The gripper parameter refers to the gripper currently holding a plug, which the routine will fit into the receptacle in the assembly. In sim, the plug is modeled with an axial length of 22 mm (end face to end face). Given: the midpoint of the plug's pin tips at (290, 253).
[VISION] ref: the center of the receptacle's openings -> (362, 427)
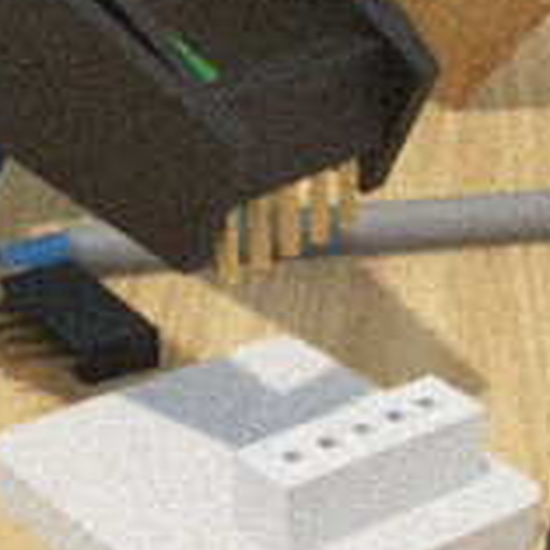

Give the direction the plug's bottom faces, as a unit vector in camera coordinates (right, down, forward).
[0.04, 0.82, 0.57]

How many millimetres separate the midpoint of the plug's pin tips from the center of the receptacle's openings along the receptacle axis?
16 mm

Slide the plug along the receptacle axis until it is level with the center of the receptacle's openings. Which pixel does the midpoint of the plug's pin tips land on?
(288, 376)

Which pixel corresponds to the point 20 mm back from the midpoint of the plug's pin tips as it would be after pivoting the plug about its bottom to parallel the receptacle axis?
(293, 81)

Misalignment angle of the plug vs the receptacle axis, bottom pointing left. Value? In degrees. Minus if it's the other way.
-3

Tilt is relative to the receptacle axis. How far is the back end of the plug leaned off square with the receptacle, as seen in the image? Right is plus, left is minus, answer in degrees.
-3°

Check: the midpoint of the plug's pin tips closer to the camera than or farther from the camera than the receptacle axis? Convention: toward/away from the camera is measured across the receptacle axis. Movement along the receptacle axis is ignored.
Farther

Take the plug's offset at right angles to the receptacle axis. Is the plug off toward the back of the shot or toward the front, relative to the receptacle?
Toward the back

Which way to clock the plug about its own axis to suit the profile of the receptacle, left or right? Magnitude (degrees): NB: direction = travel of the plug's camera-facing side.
Left, 10°

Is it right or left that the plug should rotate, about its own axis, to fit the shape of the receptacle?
Left

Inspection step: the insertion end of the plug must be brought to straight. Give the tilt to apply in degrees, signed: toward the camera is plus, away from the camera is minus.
-3°

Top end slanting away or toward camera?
away
